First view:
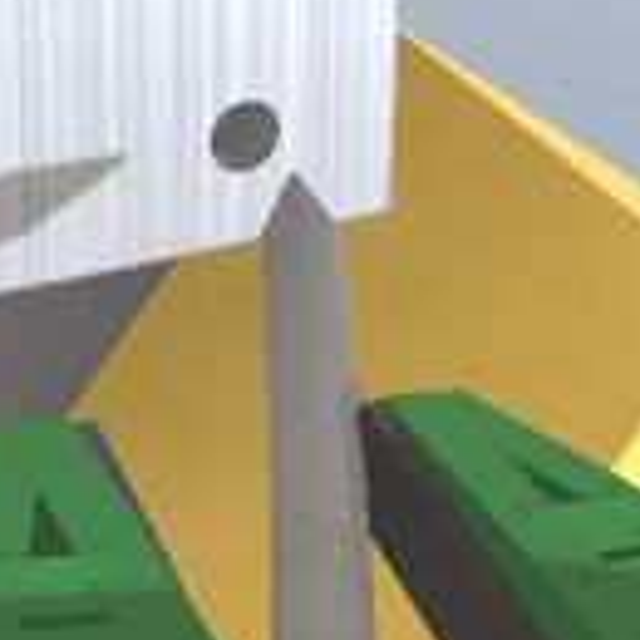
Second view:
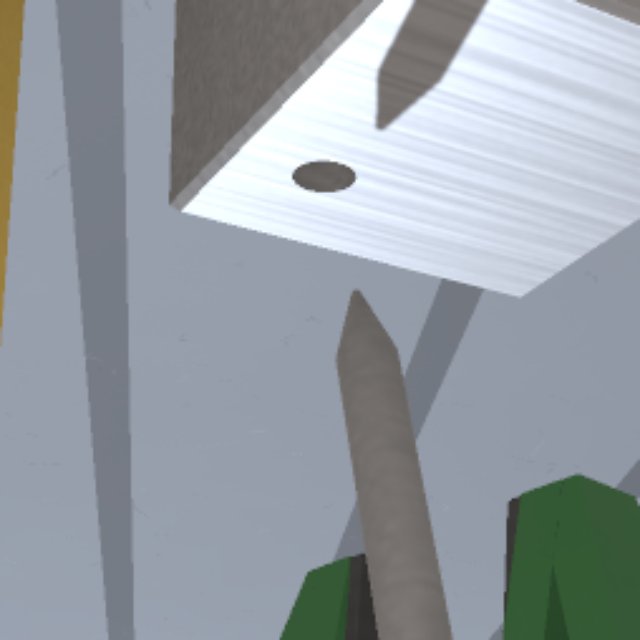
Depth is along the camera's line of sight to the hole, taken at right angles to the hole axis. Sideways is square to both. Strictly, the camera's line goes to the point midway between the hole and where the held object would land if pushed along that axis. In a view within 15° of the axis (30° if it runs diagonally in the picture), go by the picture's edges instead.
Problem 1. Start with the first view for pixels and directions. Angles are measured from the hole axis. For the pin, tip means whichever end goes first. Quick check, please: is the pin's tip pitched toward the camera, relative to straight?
No
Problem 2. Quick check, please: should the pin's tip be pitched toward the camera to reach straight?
Yes
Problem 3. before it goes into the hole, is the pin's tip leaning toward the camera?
no
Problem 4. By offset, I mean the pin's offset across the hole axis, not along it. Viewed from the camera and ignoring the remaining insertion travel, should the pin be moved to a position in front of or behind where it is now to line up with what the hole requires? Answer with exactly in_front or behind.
behind
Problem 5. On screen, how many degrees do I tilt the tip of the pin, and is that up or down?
20°, down
